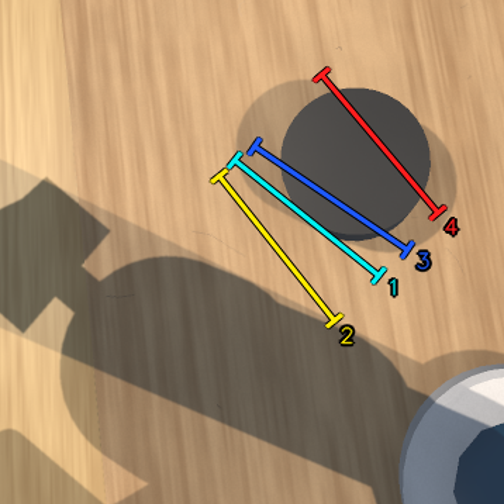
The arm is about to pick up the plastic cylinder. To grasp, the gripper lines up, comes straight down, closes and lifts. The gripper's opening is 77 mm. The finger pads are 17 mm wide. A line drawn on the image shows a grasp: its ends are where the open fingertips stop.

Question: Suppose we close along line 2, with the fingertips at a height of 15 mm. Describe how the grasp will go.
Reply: The fingers miss it, and close on air.
